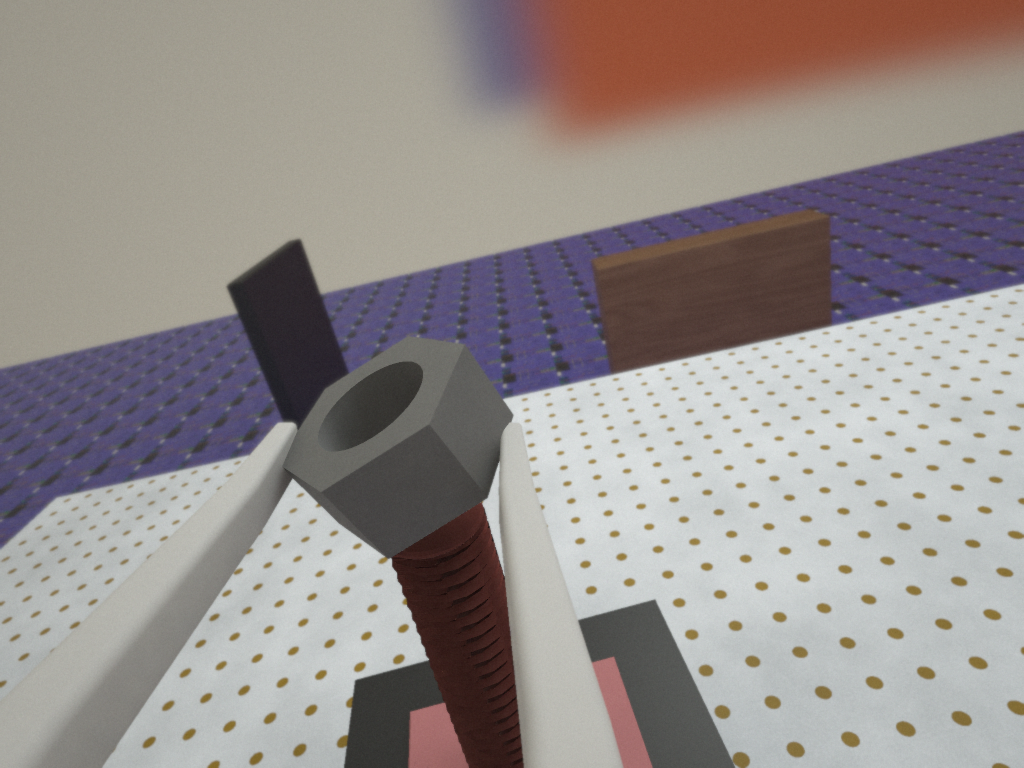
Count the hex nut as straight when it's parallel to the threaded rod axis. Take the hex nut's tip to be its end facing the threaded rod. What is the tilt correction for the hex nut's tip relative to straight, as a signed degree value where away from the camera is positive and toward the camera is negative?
-5°
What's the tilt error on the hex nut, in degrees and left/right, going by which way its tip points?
18° right
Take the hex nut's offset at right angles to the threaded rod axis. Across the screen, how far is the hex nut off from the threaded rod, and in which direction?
2.0 mm to the right
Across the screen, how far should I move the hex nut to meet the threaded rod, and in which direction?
2.0 mm to the left
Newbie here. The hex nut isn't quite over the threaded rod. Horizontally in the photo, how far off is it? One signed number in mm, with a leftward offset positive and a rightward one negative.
-2.0 mm
